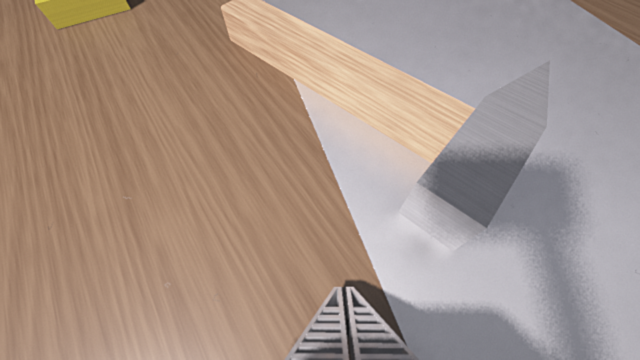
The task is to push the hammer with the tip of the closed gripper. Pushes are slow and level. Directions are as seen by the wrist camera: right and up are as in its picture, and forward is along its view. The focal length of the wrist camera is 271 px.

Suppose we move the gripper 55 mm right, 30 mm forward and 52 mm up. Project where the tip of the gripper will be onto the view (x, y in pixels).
[439, 177]

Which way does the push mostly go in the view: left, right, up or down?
up

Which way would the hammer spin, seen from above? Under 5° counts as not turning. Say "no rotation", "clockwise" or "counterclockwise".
no rotation
